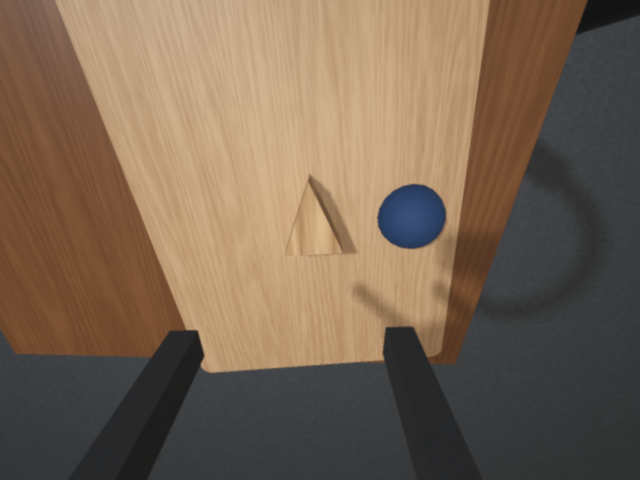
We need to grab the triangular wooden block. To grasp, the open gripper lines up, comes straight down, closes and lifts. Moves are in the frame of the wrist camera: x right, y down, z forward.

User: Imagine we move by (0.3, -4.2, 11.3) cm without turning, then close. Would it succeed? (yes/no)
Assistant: no

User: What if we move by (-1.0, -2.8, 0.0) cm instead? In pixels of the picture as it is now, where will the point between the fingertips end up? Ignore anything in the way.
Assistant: (264, 259)

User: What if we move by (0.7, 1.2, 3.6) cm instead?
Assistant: (315, 335)
